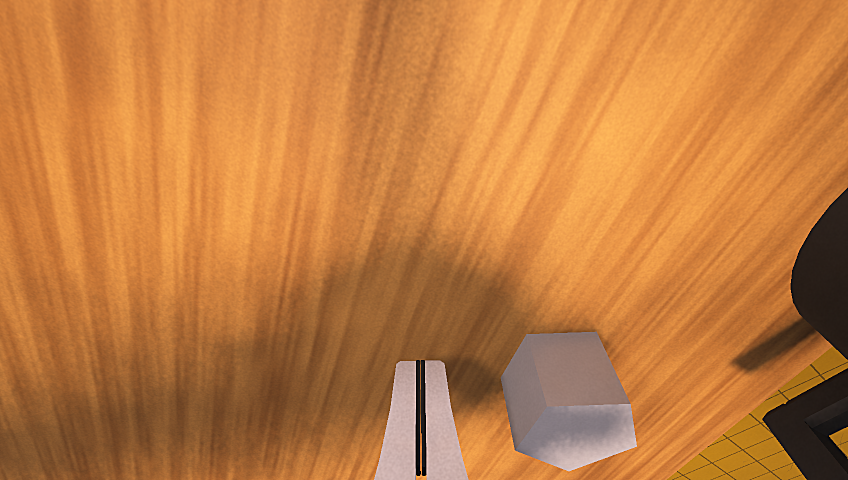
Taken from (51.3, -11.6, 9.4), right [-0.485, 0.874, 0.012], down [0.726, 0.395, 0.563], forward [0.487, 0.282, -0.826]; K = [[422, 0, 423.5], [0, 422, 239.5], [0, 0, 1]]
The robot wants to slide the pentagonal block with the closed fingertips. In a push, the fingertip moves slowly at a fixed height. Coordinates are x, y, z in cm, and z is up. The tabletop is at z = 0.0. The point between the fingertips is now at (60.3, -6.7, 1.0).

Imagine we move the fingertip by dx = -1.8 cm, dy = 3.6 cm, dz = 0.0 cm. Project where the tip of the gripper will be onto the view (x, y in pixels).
(551, 367)

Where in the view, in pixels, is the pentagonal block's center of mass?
(566, 398)

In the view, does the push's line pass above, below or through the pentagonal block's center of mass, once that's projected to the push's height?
Above it

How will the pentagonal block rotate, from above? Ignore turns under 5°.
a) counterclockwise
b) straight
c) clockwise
c
